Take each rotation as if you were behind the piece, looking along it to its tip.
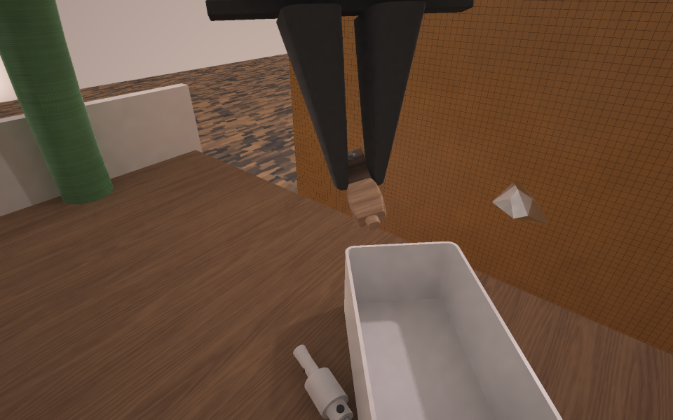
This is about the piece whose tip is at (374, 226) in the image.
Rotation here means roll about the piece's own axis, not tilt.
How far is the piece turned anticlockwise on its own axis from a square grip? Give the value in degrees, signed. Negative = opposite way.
-16
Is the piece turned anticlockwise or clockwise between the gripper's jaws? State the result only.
clockwise
